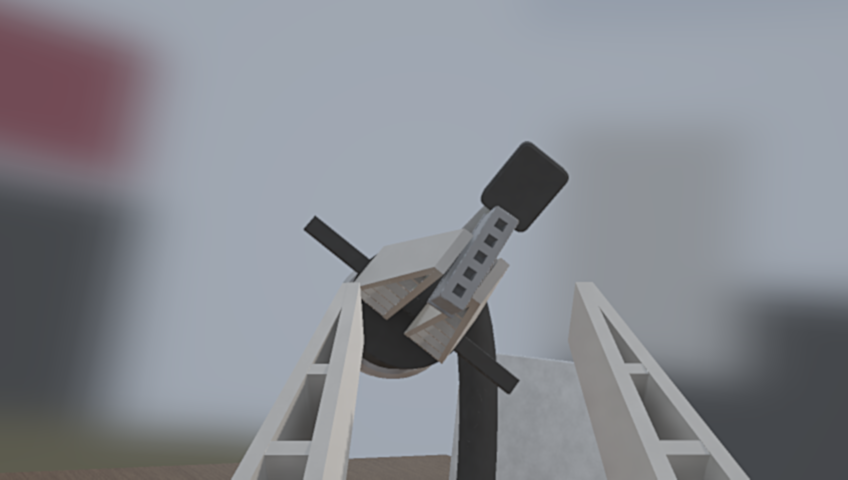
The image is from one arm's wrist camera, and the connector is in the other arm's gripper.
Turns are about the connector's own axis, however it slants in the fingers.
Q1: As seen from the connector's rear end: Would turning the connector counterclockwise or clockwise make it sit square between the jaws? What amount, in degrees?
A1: 5 deg counterclockwise
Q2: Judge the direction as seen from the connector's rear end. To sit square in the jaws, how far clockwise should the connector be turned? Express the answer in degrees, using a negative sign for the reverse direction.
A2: -5
